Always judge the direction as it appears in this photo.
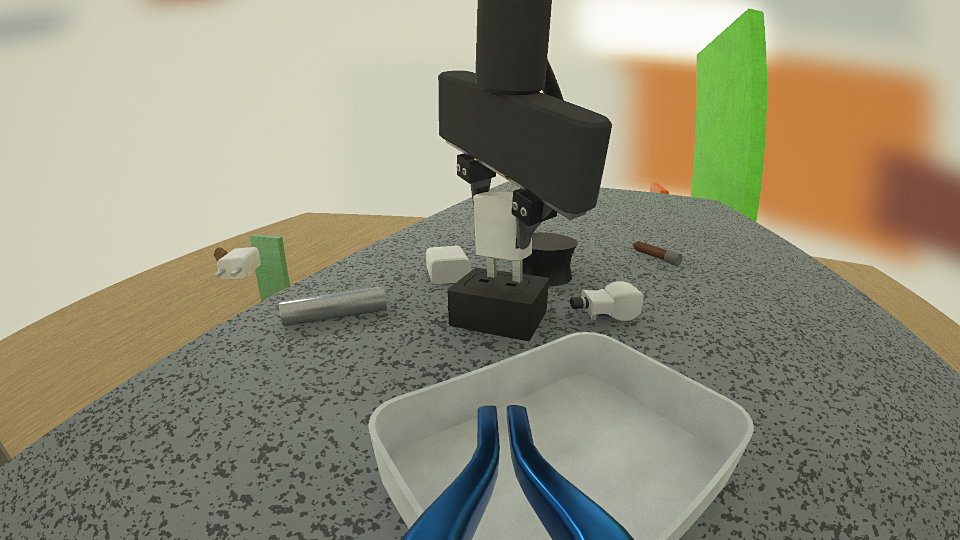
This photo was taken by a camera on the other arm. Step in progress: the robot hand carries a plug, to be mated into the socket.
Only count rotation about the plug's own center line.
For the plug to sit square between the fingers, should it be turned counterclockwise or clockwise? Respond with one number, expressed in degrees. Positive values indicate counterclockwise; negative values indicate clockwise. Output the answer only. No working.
-21

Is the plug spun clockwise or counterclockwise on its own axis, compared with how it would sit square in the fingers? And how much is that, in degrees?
21° counterclockwise
